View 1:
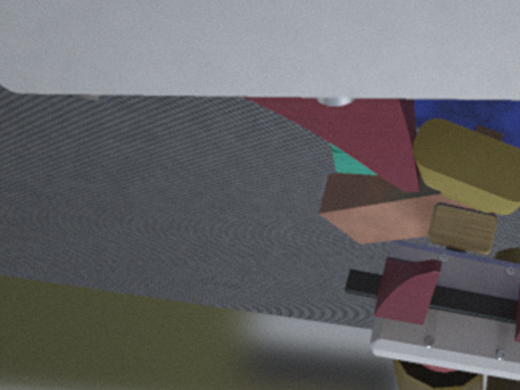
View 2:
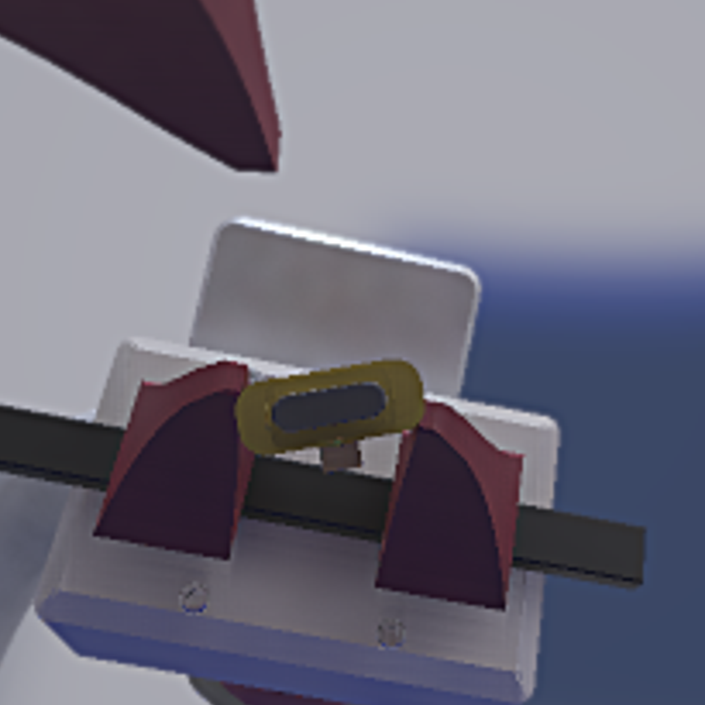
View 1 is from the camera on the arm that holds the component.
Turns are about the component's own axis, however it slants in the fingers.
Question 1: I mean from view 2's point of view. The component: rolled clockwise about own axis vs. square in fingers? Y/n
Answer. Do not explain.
No

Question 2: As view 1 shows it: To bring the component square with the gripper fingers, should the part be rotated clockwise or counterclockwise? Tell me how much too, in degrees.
20.8° counterclockwise

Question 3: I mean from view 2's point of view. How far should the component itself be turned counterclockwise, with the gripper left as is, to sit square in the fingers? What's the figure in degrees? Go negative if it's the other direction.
-20.8
